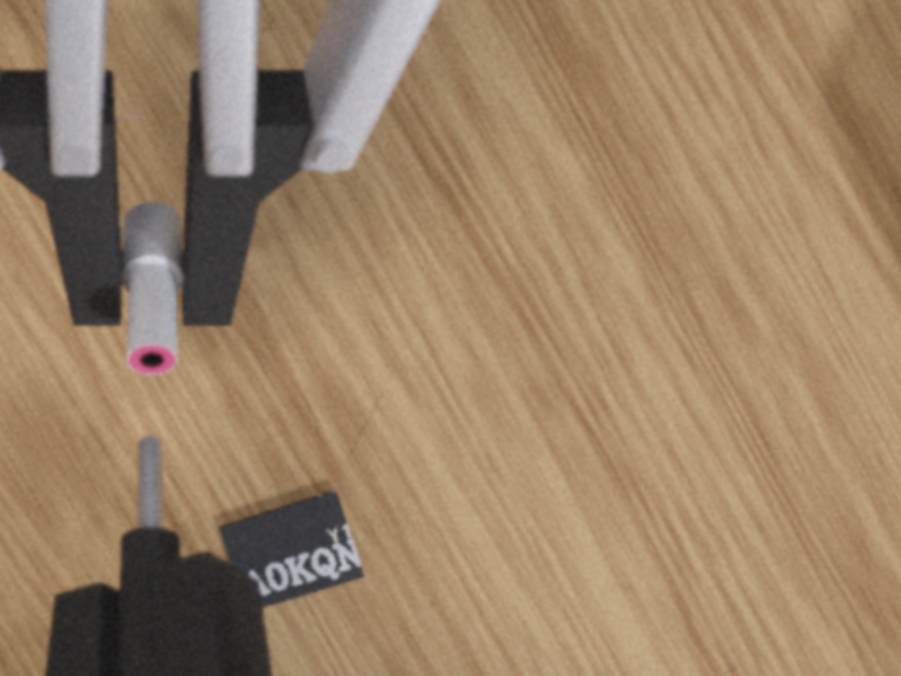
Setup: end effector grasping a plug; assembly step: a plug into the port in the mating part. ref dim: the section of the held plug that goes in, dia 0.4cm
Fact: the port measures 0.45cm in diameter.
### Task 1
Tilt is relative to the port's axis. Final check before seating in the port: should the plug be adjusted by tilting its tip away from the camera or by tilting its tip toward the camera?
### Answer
It should be adjusted by tilting its tip 2° toward the camera.
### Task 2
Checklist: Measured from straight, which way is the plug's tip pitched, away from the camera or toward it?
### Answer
The tip is pitched 2° away from the camera.
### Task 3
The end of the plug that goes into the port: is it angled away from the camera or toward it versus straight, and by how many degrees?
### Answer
Away from the camera, 2°
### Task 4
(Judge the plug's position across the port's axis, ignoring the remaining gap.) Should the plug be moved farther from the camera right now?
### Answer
No
